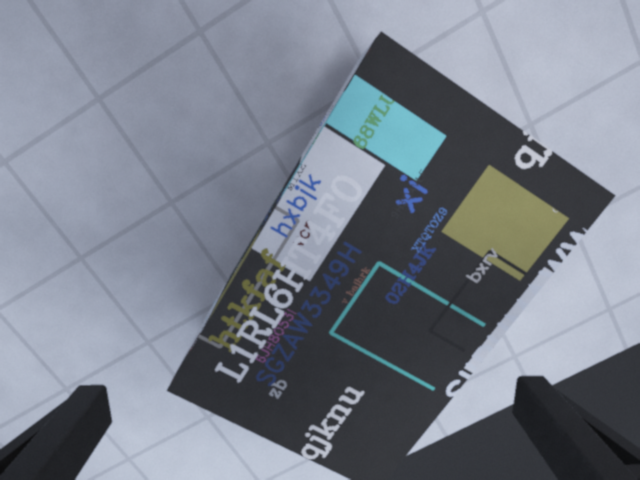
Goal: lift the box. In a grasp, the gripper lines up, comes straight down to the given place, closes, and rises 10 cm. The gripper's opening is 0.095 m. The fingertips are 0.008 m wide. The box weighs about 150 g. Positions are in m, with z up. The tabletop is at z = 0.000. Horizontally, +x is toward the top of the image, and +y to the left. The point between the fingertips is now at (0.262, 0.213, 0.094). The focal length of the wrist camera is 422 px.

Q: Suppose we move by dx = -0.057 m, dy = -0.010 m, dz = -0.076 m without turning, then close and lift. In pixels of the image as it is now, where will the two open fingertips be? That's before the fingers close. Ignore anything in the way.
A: (227, 402) and (439, 397)

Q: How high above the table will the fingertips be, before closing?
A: 0.018 m

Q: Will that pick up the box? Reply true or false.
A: false

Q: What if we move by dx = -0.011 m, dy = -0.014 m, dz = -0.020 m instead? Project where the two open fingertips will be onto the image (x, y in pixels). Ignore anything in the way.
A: (196, 389) and (525, 382)

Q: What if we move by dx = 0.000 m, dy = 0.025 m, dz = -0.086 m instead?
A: (141, 274) and (363, 270)

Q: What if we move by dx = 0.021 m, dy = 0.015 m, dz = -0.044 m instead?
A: (115, 257) and (412, 253)
